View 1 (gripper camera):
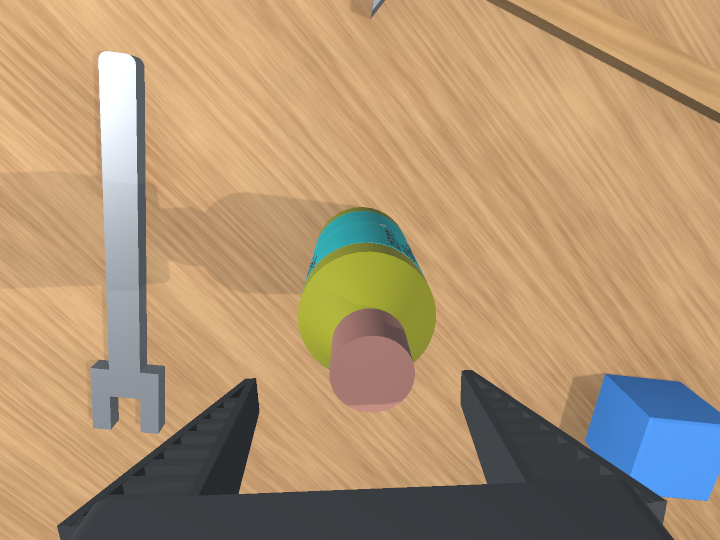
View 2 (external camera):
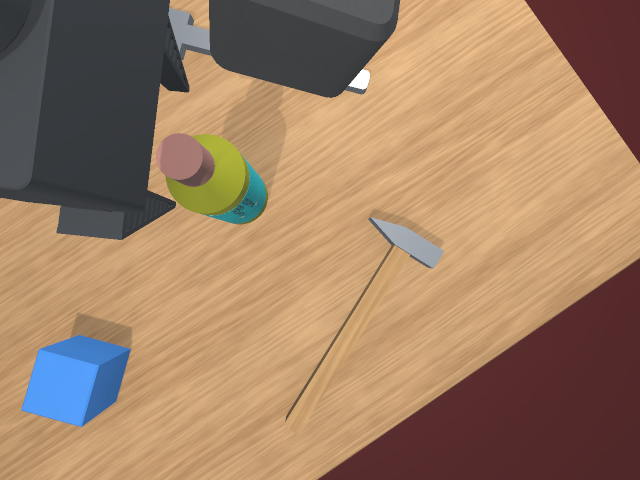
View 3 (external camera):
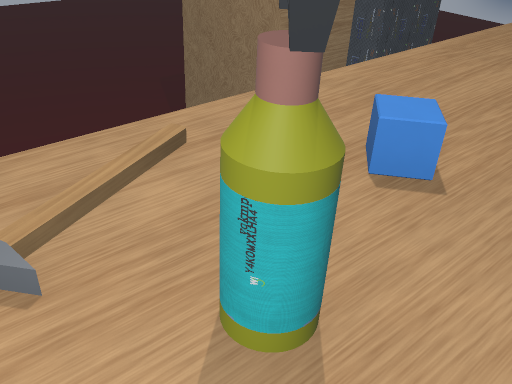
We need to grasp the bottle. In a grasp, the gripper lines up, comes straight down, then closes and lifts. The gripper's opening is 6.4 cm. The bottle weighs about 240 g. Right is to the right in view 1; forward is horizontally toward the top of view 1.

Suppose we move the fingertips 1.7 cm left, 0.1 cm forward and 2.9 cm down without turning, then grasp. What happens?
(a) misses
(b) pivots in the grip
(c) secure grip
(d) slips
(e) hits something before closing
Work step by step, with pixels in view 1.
Open fingertips: (226, 351) and (398, 344)
Their height above the table: 13.7 cm
Way in: a finger hits the bottle at (410, 390).
Answer: e

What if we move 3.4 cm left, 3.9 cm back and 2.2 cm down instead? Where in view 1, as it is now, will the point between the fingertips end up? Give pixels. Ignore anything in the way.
(270, 452)

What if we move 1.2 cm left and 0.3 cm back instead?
(320, 399)
